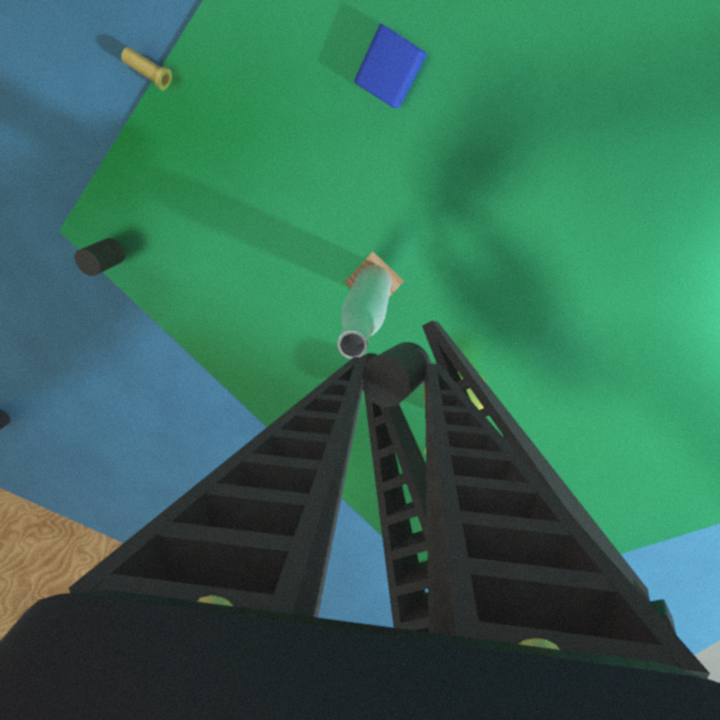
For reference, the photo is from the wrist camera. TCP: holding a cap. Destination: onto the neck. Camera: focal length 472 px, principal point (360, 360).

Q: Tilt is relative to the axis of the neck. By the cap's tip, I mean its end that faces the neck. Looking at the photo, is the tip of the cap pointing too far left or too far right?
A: It's pointing too far right.

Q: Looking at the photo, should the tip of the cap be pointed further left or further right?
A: It should be pointed further left.

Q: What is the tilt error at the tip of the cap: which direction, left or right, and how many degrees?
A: Right, 19.7°

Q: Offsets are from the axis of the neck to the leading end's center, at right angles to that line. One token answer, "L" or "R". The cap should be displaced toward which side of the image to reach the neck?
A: L

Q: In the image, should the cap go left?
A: Yes

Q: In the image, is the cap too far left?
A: No

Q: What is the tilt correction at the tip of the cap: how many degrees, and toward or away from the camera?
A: 5.5° toward the camera

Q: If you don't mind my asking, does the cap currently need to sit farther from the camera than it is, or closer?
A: closer

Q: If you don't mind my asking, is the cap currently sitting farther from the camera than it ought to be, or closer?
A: farther
